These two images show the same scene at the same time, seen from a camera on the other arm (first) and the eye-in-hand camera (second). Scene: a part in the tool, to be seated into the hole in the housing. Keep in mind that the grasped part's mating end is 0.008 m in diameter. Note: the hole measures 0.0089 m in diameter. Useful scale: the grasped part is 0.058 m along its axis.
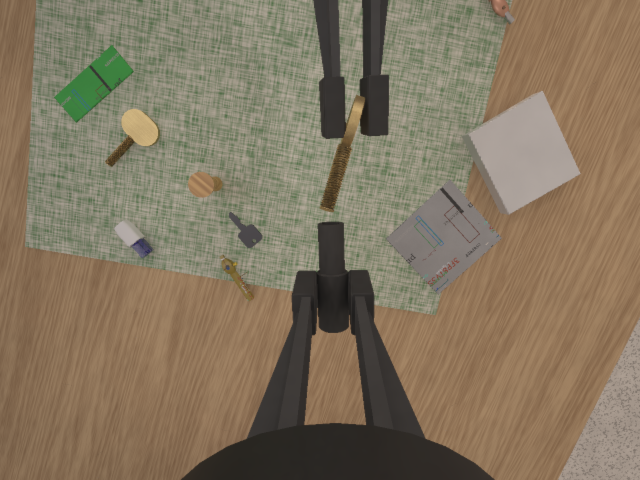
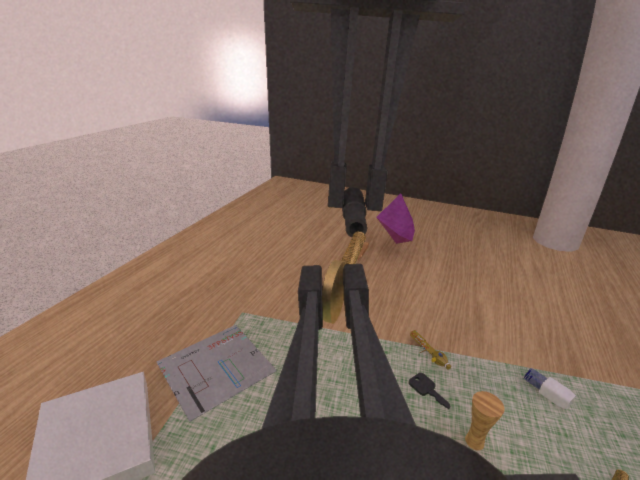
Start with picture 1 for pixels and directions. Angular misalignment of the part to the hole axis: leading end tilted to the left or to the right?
left

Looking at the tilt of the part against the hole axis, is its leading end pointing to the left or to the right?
left

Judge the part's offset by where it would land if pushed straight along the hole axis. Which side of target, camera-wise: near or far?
Far.

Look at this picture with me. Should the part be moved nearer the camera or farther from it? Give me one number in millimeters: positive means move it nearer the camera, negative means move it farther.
+2 mm

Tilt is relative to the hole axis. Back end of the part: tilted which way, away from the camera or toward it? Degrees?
Away from the camera, 16°

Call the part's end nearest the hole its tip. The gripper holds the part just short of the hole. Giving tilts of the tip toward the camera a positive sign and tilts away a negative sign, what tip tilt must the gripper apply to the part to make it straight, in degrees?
-16°

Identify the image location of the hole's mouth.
(330, 223)

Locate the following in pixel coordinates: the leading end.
(326, 210)

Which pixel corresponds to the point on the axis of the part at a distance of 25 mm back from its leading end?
(340, 163)

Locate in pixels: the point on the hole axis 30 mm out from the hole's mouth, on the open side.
(328, 163)

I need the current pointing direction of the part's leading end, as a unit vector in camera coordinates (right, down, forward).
[-0.28, 0.96, -0.07]

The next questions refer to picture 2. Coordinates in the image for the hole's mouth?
(356, 228)

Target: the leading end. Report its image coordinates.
(359, 236)

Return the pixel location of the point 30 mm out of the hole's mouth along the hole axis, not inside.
(359, 252)

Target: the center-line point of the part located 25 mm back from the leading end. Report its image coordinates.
(347, 264)

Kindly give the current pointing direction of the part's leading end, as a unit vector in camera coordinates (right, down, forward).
[0.36, -0.62, 0.70]

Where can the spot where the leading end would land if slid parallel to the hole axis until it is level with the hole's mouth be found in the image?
(359, 231)

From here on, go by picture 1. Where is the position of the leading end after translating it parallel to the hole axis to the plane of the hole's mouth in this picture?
(326, 223)
